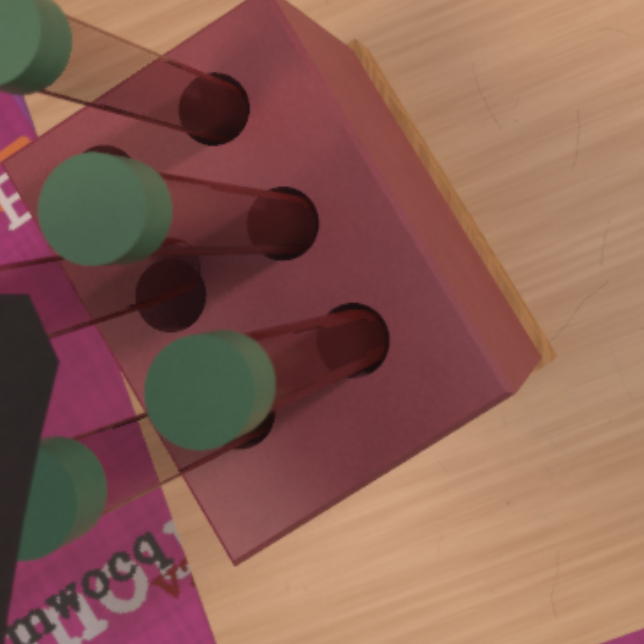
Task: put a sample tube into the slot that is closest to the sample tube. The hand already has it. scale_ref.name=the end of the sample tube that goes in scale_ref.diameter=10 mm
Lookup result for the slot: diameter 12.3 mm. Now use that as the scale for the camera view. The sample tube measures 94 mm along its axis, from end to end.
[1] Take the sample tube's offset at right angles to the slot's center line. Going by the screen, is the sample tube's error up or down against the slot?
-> The error is up on the screen.
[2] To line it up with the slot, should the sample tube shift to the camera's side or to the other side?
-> the other side
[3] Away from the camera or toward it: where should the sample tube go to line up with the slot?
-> Away from it
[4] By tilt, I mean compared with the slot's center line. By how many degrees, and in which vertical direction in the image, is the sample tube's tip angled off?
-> 5° up
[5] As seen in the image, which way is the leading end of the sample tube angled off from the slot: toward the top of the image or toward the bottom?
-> top
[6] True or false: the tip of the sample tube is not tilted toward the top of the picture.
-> False
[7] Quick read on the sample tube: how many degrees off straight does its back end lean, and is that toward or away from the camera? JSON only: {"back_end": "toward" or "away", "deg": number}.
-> {"back_end": "toward", "deg": 5}
